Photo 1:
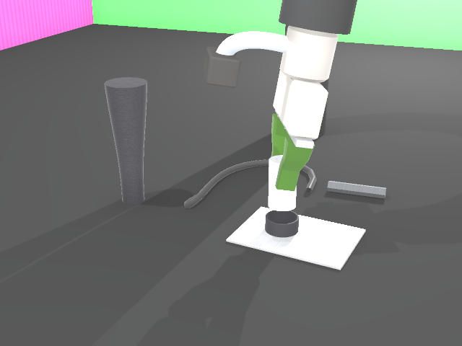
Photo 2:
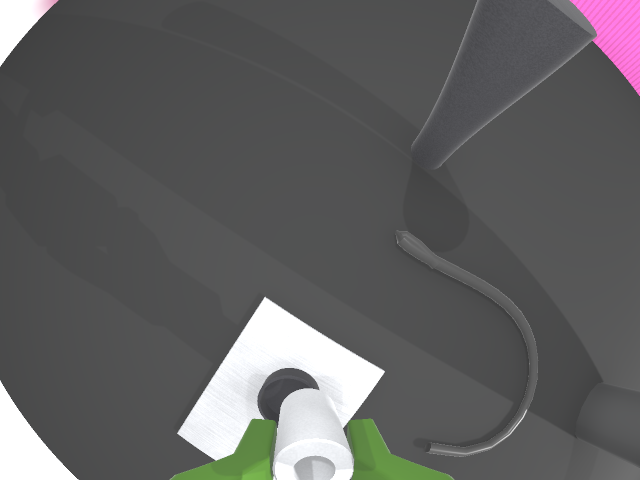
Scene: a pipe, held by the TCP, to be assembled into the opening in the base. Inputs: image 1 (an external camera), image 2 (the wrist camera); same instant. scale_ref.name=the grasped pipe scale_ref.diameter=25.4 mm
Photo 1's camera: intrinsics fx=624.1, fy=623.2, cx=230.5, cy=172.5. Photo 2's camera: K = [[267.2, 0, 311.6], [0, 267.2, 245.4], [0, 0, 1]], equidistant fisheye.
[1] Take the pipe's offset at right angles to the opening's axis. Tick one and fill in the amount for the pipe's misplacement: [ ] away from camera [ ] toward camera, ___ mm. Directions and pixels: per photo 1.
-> Away from camera, 9.4 mm

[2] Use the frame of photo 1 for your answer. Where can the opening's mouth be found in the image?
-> [282, 216]

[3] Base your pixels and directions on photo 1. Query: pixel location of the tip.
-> [282, 205]

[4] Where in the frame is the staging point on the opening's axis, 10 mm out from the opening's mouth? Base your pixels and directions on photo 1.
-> [282, 206]

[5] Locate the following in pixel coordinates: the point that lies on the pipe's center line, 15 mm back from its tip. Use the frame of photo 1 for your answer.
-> [282, 190]

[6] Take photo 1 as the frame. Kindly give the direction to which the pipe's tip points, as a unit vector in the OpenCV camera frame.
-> [0.01, 0.94, 0.34]

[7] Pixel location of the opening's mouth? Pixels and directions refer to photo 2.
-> [288, 404]

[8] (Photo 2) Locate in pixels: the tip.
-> [307, 412]

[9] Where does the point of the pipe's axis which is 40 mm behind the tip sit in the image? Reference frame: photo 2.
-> [313, 461]

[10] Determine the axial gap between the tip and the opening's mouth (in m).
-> 0.0063 m

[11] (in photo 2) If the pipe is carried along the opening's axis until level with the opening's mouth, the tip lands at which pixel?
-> [308, 407]

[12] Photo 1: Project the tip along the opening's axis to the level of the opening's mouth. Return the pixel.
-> [281, 211]
